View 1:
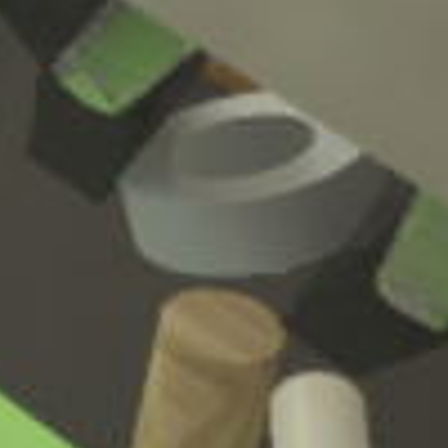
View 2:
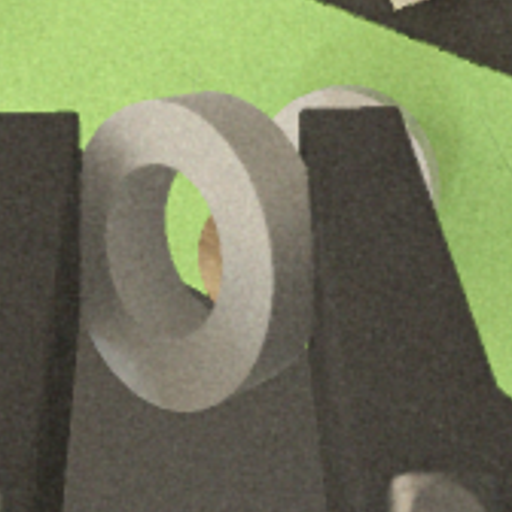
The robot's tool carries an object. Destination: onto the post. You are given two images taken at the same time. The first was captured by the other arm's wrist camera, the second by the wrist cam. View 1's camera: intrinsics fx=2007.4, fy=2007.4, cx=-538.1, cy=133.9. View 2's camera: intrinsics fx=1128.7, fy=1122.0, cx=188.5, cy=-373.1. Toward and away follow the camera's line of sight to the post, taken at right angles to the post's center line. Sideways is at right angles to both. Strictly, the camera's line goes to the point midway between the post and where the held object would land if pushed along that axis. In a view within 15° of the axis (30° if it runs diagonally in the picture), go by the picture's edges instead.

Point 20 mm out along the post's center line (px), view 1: (261, 158)
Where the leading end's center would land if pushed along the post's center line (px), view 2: (253, 208)
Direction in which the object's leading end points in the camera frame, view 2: [0.66, 0.20, 0.73]
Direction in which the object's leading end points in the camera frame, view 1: [0.33, 0.89, 0.33]
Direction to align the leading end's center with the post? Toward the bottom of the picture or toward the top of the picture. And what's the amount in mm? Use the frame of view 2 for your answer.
Down, 5 mm
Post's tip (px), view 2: (254, 259)
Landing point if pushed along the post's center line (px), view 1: (238, 302)
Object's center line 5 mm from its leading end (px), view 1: (248, 172)
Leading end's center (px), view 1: (258, 217)
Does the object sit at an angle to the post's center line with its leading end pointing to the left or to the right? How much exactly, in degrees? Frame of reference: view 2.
Right, 22 degrees
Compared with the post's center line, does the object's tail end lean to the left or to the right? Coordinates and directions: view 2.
Left
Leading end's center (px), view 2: (220, 231)
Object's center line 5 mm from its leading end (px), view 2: (184, 242)
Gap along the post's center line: 11 mm
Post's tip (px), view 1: (222, 325)
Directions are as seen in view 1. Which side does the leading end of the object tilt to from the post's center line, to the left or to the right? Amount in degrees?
Right, 22 degrees
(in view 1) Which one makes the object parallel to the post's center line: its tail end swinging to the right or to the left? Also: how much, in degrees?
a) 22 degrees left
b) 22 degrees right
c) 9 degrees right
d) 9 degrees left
b
